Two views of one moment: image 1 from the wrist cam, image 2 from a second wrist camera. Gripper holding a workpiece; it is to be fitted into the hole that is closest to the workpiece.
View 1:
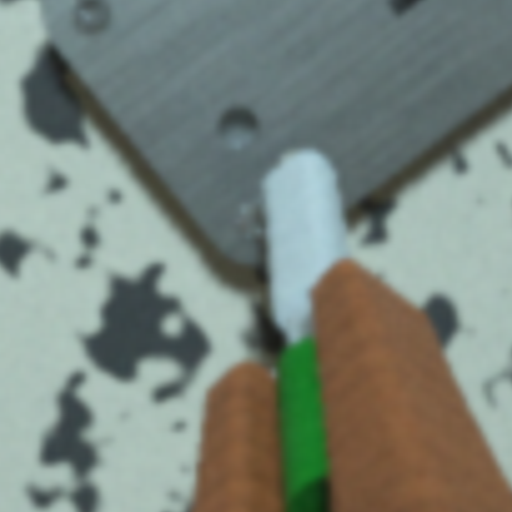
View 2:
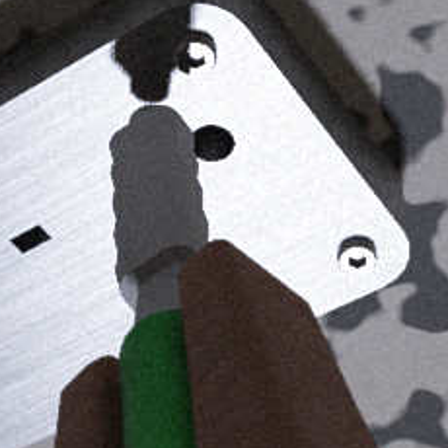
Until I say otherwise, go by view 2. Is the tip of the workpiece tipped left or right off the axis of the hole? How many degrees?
5° left
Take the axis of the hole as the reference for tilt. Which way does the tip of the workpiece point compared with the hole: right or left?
Left
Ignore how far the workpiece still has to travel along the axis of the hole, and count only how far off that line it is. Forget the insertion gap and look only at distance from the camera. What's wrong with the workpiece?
Too close to the camera.
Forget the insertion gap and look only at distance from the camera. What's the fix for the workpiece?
Move it away from the camera.
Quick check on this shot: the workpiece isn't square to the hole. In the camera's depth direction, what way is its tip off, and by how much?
Away from the camera, 13°
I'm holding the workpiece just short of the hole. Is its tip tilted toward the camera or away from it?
Away from the camera.
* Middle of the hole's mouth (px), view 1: [238, 127]
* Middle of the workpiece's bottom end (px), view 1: [297, 166]
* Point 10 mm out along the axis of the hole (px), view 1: [249, 142]
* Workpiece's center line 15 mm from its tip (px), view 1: [305, 225]
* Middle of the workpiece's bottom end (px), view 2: [149, 123]
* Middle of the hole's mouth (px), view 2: [211, 143]
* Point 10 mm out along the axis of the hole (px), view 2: [208, 205]
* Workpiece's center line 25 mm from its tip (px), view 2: [162, 242]
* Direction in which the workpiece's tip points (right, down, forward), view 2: [0.00, -0.46, 0.89]
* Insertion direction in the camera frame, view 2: [0.10, -0.64, 0.76]
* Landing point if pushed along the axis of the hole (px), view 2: [151, 106]
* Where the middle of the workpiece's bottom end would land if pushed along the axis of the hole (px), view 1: [293, 162]
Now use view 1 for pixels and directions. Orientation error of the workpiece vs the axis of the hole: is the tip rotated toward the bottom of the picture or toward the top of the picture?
Up
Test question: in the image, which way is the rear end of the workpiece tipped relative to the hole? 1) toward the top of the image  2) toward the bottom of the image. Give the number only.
2
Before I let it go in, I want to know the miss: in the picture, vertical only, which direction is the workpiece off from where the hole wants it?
Down
